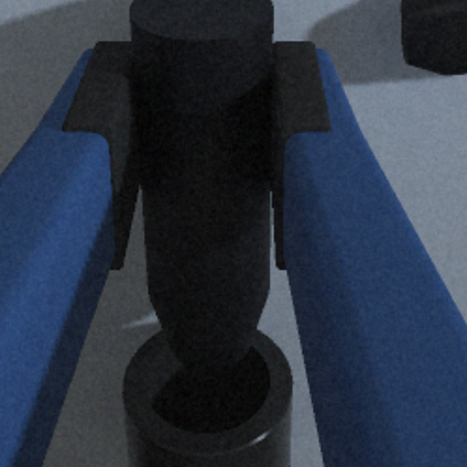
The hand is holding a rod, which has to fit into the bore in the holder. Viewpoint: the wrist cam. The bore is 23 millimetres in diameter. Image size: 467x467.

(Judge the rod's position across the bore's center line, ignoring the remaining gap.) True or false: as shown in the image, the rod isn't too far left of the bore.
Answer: True
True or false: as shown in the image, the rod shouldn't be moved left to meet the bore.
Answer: False
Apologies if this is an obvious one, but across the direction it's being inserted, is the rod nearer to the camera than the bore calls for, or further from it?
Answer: further
